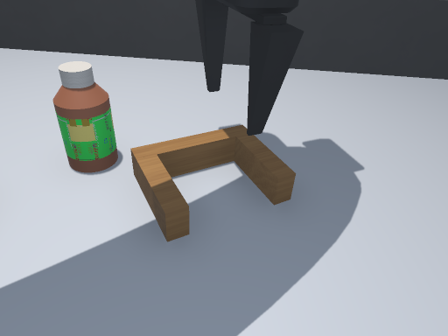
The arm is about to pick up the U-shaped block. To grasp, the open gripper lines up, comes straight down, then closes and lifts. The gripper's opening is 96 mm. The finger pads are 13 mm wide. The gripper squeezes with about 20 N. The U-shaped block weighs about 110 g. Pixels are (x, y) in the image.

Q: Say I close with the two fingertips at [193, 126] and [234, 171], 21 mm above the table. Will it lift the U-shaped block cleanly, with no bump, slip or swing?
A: Yes
